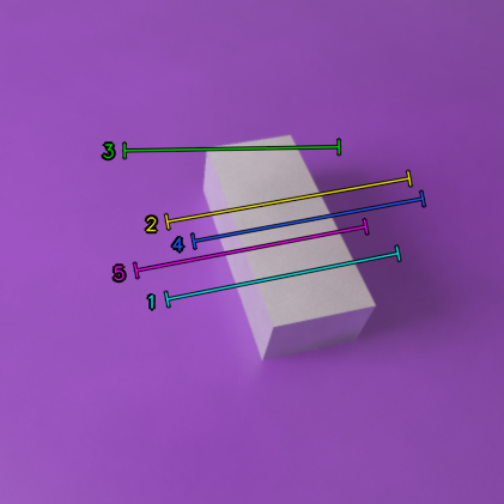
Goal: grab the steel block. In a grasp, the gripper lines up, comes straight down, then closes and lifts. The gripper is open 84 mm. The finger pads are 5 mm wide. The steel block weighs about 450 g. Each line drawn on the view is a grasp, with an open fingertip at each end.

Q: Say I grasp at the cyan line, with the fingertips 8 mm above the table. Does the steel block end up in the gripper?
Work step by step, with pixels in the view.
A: Open fingertips: [167, 299] and [398, 253]
Way in: clear.
The fingers overlap it by 16 mm from their tips.
Width at the pads: 32 mm
Once gripped, the pads press on it head-on.
Weight: about 450 g
Center of mass: [277, 239], 12 mm horizontally from the middle of where it's gripped
The pads can hold that.
Answer: Yes.
